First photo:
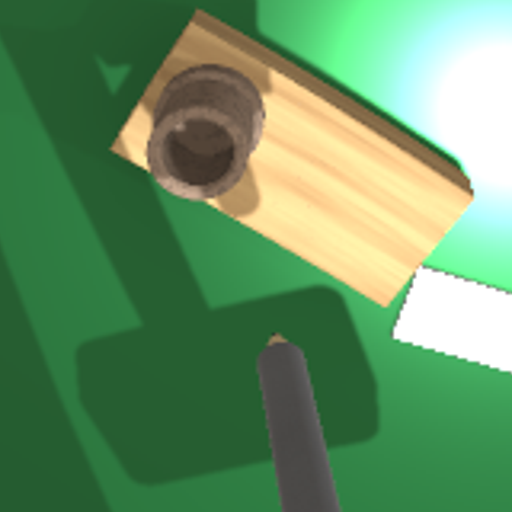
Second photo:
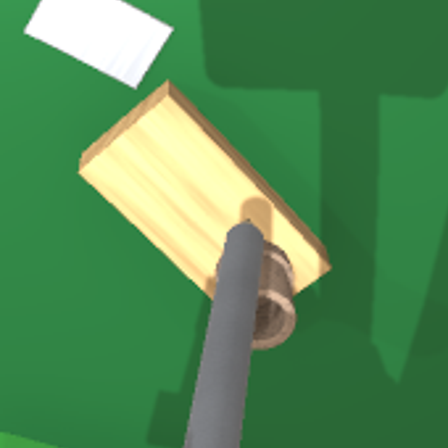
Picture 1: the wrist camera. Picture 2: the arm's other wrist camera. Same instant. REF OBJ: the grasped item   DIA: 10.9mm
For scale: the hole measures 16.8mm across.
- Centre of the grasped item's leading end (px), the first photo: (275, 333)
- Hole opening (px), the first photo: (196, 154)
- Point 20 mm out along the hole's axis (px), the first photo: (187, 183)
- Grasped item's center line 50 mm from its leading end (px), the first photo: (298, 448)
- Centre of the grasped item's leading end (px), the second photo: (248, 219)
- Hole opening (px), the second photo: (260, 320)
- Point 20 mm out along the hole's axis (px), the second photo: (265, 354)
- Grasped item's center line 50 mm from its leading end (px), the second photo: (235, 301)
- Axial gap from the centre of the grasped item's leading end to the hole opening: 14.1 mm
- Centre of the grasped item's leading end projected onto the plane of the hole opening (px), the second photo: (244, 199)
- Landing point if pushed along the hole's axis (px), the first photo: (277, 307)
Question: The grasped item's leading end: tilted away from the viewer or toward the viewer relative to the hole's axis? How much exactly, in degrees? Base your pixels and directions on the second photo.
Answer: Away, 3°
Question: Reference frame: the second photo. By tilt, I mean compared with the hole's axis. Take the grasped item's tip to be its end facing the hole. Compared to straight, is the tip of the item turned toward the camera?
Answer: No
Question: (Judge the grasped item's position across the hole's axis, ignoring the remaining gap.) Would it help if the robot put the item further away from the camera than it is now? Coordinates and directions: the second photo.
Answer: Yes
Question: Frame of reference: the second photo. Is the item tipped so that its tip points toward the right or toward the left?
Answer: Its tip points toward the right.
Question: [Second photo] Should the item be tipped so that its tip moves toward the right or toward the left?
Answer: Its tip should move toward the left.
